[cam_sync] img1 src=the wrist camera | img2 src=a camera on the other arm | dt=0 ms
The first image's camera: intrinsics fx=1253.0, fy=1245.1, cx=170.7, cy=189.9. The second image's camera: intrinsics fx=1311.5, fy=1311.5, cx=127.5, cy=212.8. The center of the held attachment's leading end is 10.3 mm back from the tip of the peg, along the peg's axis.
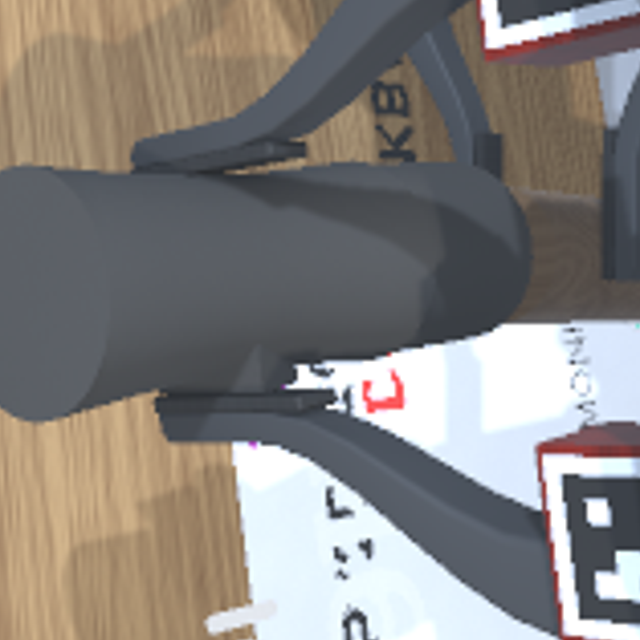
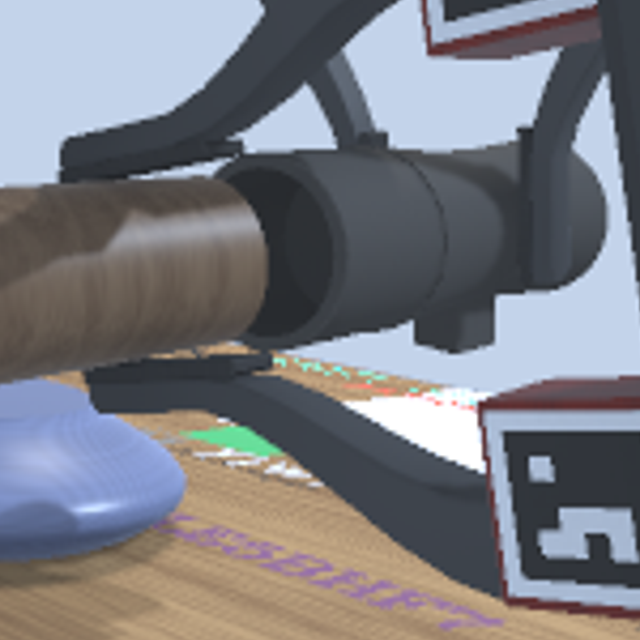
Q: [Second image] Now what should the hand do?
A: Swing the held attachment's back end 5.2 degrees toward the camera, pivoting on its leading end. Then guide it straight on.

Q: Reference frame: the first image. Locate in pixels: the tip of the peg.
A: (493, 254)

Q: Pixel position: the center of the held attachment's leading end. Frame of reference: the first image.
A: (454, 250)

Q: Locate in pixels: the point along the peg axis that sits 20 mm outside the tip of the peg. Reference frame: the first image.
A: (412, 249)

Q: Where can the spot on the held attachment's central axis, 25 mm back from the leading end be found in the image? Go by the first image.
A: (343, 261)

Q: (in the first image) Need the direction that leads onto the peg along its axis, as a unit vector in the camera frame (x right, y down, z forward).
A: [0.73, 0.07, 0.68]

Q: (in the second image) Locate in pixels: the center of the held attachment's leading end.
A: (261, 252)

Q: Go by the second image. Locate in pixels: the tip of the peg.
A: (203, 260)

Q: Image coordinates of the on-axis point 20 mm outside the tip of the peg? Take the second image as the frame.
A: (310, 247)

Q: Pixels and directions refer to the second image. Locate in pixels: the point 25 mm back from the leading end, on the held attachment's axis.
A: (368, 237)

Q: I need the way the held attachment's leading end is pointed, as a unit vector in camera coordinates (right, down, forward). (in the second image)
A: [-0.67, 0.06, -0.74]

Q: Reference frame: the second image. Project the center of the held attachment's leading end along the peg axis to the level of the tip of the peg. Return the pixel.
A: (204, 259)

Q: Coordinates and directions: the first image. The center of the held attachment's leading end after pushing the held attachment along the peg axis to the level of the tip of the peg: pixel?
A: (494, 253)
